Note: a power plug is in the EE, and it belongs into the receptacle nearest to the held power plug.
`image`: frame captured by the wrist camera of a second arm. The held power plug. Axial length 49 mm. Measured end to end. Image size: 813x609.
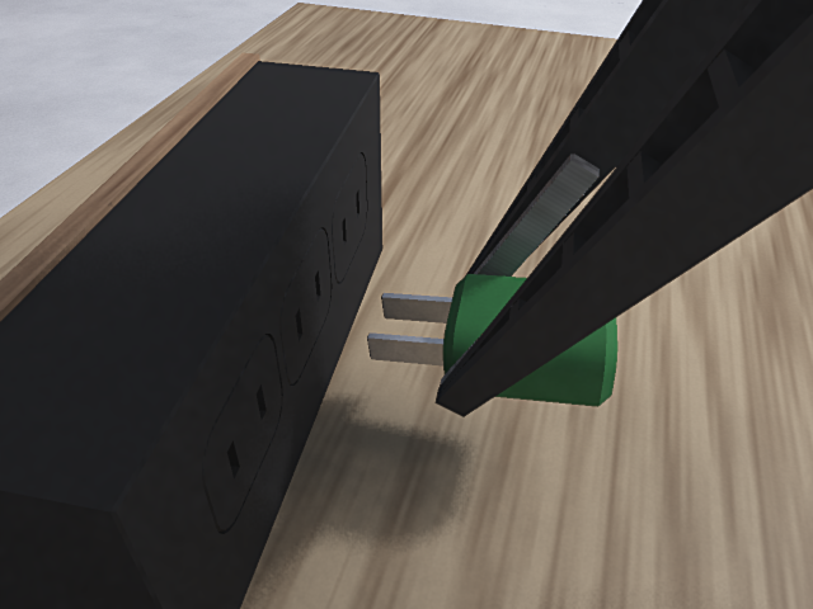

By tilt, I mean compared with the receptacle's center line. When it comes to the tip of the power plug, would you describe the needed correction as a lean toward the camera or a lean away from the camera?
Toward

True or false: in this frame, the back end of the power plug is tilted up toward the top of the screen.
True

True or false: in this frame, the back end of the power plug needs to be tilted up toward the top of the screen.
False

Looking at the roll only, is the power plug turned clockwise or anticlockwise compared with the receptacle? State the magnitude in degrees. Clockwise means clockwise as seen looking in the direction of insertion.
1 degree anticlockwise

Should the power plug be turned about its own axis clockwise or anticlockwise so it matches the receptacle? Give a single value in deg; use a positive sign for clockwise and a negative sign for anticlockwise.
1

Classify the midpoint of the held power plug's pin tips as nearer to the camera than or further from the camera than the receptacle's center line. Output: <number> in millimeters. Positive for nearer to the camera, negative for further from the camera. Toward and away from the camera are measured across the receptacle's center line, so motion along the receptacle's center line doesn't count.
-3.7

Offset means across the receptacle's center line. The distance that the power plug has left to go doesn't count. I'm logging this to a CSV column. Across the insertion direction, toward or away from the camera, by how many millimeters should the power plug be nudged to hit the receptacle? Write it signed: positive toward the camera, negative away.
3.7

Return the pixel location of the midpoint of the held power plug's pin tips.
(376, 325)

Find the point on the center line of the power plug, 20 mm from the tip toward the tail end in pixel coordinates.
(469, 332)

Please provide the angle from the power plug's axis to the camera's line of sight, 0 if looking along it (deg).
76

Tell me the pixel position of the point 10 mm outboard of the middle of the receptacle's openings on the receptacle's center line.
(354, 311)

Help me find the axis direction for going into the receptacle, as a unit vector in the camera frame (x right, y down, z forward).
[-0.98, -0.14, 0.14]

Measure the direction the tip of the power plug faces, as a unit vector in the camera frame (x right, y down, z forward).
[-0.98, -0.07, 0.20]

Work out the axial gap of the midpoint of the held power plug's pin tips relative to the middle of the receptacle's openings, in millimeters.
14.2

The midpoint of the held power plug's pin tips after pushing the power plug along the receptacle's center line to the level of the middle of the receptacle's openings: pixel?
(312, 315)

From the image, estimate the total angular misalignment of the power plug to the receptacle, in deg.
5
